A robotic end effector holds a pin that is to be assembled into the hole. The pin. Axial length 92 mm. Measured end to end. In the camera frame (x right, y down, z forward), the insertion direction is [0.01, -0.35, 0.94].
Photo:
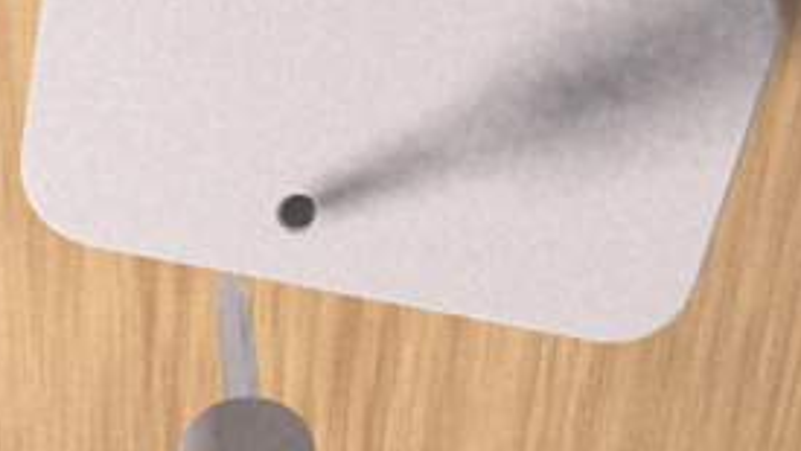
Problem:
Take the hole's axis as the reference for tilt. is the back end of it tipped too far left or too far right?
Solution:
right
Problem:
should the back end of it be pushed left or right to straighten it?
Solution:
left
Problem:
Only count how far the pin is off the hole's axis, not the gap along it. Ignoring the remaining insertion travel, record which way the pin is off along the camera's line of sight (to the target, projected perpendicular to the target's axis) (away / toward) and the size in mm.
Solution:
Away, 4.2 mm
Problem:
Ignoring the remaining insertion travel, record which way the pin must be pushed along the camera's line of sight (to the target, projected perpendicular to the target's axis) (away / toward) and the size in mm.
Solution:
Toward, 4.2 mm
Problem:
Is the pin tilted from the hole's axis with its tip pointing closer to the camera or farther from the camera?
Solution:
closer
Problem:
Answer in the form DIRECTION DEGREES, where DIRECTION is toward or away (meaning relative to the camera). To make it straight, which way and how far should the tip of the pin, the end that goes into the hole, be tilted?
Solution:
away 3
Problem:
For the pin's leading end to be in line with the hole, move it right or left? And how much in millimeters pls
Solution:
7.4 mm right
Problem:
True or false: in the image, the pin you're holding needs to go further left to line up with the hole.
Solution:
False
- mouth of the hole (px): (298, 213)
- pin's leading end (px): (229, 274)
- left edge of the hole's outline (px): (280, 212)
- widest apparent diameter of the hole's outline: 37 px
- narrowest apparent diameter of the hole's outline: 34 px
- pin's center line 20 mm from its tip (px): (238, 365)
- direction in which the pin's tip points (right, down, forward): [-0.08, -0.40, 0.92]
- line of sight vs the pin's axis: 26°
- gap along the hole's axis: 9.1 mm
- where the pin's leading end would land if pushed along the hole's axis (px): (232, 244)
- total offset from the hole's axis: 8.5 mm
